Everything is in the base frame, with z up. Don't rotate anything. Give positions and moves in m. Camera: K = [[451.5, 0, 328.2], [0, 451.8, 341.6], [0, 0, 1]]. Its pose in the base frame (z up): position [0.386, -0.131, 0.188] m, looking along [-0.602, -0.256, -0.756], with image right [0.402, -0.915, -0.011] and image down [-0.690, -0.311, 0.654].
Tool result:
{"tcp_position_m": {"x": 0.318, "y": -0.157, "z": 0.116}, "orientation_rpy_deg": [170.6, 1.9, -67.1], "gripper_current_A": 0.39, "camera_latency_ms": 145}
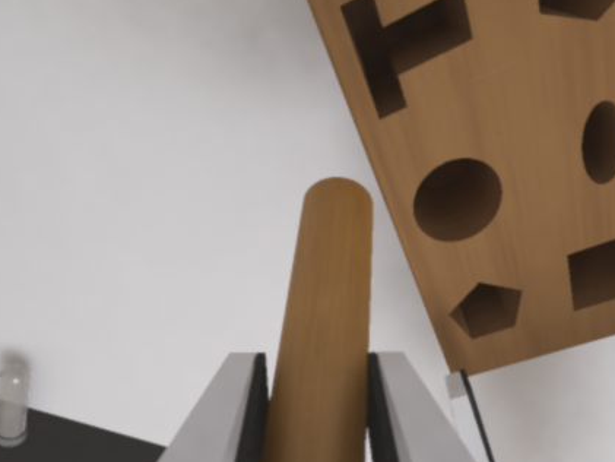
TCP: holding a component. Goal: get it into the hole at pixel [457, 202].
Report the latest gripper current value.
0.39 A

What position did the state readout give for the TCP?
{"x": 0.318, "y": -0.157, "z": 0.116}

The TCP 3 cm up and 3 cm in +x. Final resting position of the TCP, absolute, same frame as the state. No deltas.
{"x": 0.348, "y": -0.157, "z": 0.146}
